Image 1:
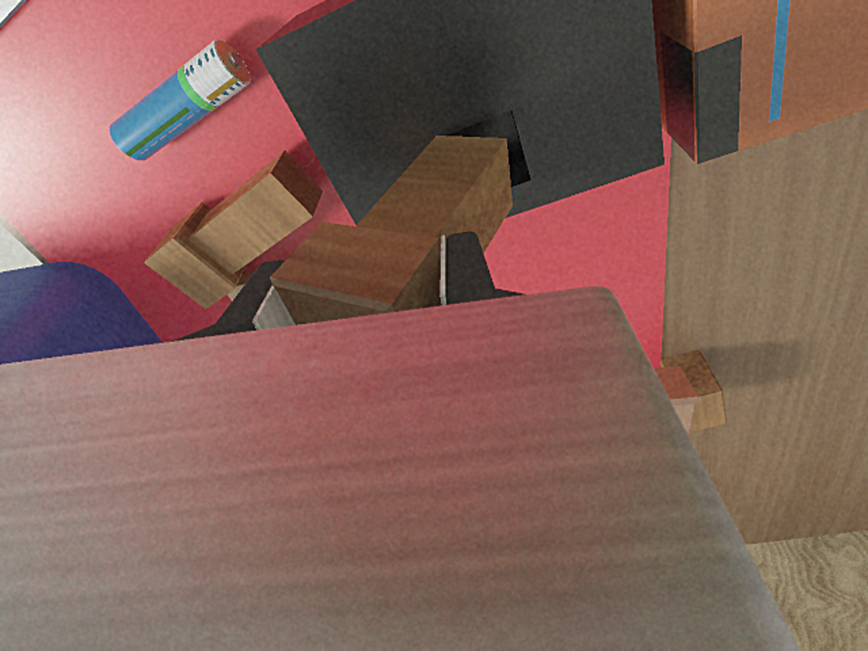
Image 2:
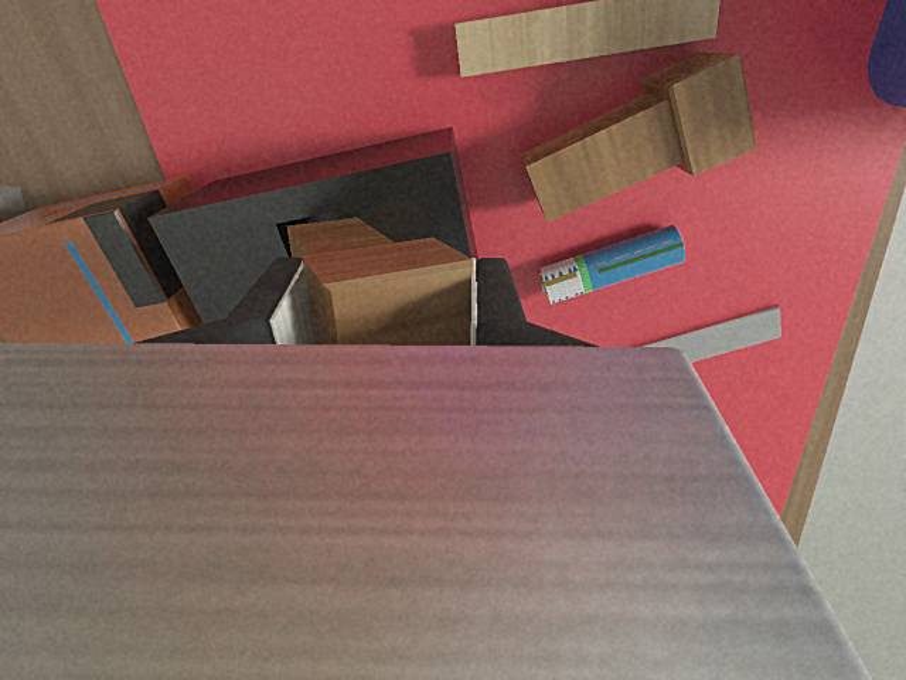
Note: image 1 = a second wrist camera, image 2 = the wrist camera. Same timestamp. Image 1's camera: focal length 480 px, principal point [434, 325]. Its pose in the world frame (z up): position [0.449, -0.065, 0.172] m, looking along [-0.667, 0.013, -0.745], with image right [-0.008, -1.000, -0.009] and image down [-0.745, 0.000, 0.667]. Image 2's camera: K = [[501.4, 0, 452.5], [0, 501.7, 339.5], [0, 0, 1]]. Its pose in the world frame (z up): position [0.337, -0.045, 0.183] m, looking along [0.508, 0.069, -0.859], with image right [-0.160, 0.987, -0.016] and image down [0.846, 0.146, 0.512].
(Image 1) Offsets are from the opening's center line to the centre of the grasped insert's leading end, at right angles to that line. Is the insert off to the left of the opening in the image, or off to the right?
It's off to the left.
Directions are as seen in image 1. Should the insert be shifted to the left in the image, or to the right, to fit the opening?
It should be shifted to the right.
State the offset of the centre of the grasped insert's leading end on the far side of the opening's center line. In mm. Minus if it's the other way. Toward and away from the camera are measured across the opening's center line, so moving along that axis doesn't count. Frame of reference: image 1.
0
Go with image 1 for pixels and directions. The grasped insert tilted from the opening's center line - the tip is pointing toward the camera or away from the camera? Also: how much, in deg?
Toward, 4°
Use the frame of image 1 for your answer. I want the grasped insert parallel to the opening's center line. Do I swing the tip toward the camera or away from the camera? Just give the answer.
Away
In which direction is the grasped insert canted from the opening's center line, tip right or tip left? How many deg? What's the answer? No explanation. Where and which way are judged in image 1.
Right, 27°
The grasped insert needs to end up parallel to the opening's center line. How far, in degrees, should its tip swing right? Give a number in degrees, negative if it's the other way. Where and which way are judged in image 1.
-27
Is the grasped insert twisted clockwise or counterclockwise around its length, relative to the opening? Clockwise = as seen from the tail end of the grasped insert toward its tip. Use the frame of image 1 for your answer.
Clockwise
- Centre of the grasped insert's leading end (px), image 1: [475, 171]
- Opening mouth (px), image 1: [485, 160]
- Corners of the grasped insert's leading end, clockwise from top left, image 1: [436, 135], [506, 138], [512, 206], [449, 199]
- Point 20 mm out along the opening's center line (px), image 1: [491, 194]
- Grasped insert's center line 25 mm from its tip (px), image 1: [434, 227]
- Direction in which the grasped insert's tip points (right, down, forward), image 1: [0.44, -0.71, 0.55]
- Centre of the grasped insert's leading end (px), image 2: [327, 255]
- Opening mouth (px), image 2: [321, 250]
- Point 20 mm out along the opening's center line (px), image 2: [302, 278]
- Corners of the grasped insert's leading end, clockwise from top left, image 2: [286, 226], [357, 217], [364, 282], [298, 294]
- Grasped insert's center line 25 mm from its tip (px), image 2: [351, 282]
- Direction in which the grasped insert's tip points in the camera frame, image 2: [-0.44, -0.39, 0.81]
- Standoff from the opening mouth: 5 mm
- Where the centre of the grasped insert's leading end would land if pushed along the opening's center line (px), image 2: [331, 249]
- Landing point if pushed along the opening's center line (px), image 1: [474, 163]
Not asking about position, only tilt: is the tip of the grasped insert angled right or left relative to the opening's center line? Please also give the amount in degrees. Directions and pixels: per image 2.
Left, 27°
